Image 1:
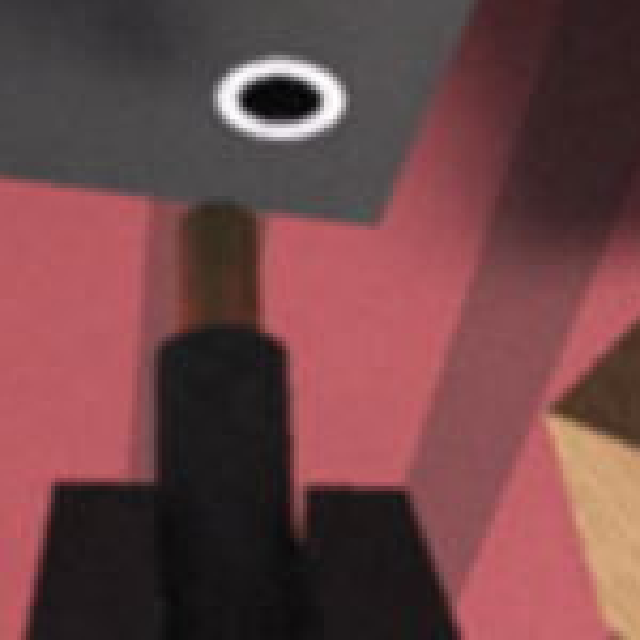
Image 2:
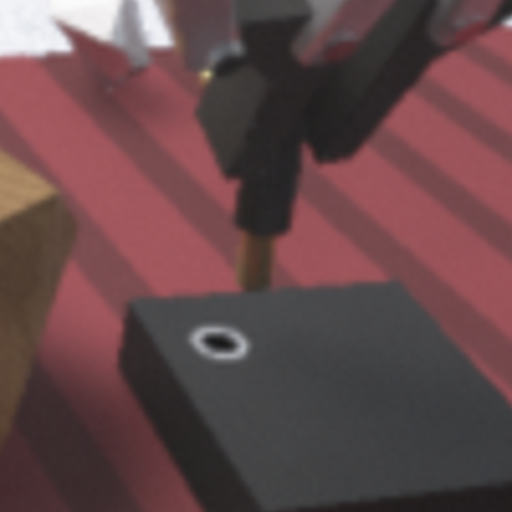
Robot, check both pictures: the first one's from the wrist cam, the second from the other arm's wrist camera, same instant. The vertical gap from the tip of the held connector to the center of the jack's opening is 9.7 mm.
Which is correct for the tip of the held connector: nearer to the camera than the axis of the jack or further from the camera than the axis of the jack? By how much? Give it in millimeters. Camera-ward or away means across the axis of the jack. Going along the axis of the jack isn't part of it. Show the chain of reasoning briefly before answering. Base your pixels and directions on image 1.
Image 1: tip at (217, 215), jack at (280, 99)
Image 2: tip at (251, 285), jack at (219, 343)
Let g be the gap along the axis, d the offset away from image 1's camera, and s the offset to the right in image 1
s ≈ -3.9 mm
In image 1 it looks 7.8 mm out along the axis: 0.8 g + 0.6 d + 0.01 s = 7.8
In image 2 it looks 2.9 mm across the axis (right is positive): -0.62 d - 0.79 s = 2.9
Solving: g = 9.6 mm, d = 0.3 mm
So: further, 0.3 mm
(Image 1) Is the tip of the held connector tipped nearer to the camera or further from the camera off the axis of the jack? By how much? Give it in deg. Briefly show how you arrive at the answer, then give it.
If it were straight, the held connector would be seen about 56° from end-on
It's seen about 56° from end-on
Its rear end leans 56 - 56 = 0°
So: 0°
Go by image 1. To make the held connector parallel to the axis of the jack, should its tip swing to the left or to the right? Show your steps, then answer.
Tip at (217, 215)
20 mm back along its center line: (224, 486)
If it were straight, that would be at (203, 486)
The difference has a component of 21.2 px to the right
At about 16.37 px/mm, that's 21.2 / 16.37 = 1.3 mm
Its rear end leans asin(1.3 / 20) = 4° that way, so its tip points to the left
So: right
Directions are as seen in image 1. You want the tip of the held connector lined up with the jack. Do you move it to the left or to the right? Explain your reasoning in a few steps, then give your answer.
Tip at (217, 215), jack at (280, 99)
Gap along the axis ≈ 9.7 mm
Pushed straight in, it lands at (223, 98)
Its miss has a component of 56.3 px to the left
Scale that way ≈ 14.61 px/mm
Offset = 56.3 / 14.61 = 3.9 mm
So: right
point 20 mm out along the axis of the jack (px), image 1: (271, 351)
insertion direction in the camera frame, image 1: [0.09, -0.83, 0.55]
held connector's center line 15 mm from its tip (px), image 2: (265, 198)
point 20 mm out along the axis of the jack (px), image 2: (243, 229)
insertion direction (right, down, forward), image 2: [-0.11, 0.84, 0.53]
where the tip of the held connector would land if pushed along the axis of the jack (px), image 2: (240, 338)
